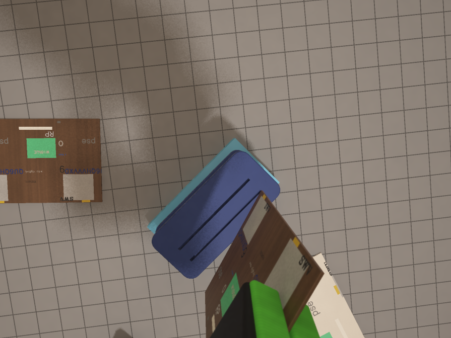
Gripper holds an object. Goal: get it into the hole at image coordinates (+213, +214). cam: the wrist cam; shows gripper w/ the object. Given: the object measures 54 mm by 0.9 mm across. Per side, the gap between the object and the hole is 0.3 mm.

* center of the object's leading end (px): [233, 242]
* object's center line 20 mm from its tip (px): [237, 259]
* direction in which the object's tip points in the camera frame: [-0.04, -0.16, 0.99]
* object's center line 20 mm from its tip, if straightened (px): [238, 256]
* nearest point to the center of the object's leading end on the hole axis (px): [217, 231]

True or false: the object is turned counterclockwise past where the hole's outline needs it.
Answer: True

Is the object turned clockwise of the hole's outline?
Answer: No.

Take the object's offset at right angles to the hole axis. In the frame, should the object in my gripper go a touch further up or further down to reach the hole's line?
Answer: up

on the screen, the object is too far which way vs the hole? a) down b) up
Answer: a

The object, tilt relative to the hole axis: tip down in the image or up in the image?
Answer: up
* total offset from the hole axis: 8.9 mm
